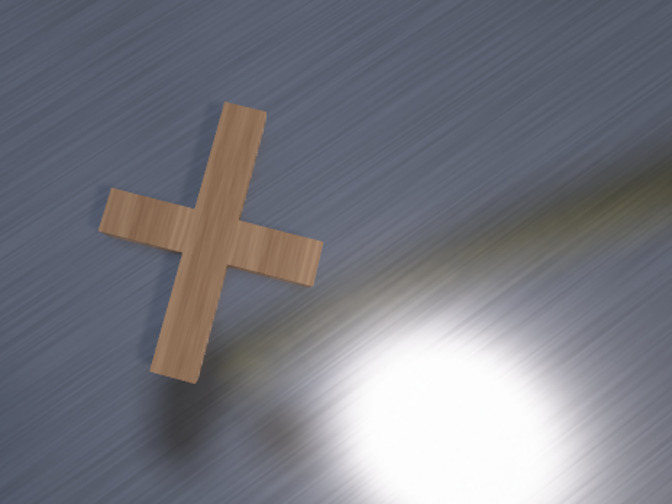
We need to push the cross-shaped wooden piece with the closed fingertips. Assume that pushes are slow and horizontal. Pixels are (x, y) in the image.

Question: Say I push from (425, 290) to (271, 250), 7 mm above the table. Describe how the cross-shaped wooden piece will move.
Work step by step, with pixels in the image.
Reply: In the image, it goes mostly left.
The center of mass is at (211, 238).
The push's line passes through the center of mass.
Pushing left, through the center of mass, slides it with almost no turn.
Answer: It slides along with almost no turn.
